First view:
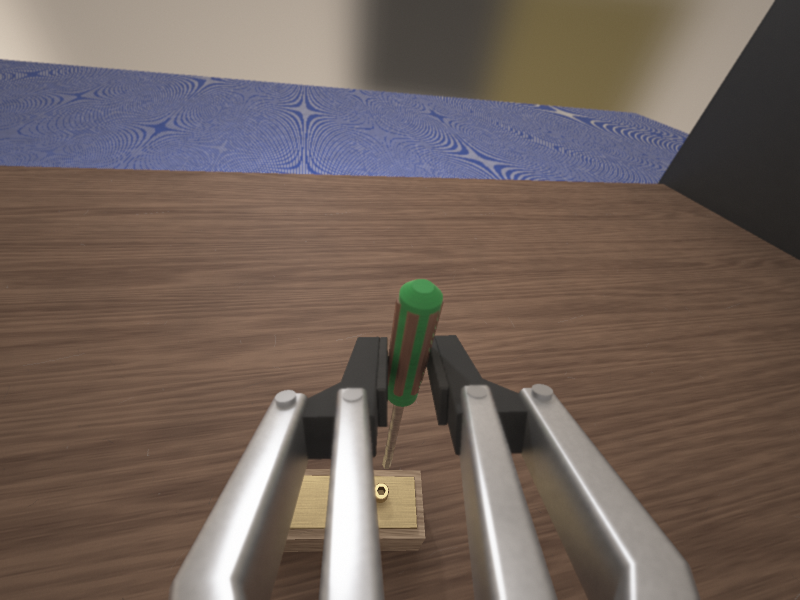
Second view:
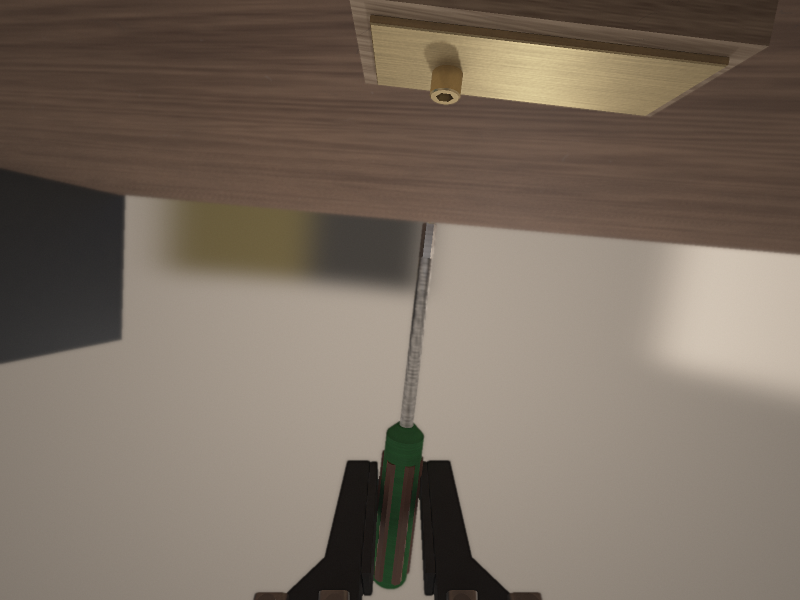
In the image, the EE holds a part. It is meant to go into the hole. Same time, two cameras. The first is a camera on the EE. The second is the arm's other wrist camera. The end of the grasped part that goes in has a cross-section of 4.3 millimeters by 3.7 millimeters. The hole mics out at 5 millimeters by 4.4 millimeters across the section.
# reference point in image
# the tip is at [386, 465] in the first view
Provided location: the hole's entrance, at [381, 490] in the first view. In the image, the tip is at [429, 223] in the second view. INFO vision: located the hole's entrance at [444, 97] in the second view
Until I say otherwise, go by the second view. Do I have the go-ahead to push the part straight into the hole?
Yes. It's lined up and straight, so slide it straight in.
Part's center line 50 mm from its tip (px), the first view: [397, 412]
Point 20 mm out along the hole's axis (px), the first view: [384, 476]
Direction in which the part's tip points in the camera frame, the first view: [-0.11, 0.74, 0.66]
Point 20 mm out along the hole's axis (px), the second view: [436, 171]
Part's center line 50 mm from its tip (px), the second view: [410, 389]
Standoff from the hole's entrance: 0.0346 m
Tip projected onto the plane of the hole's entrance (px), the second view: [444, 97]
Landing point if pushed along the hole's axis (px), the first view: [381, 490]
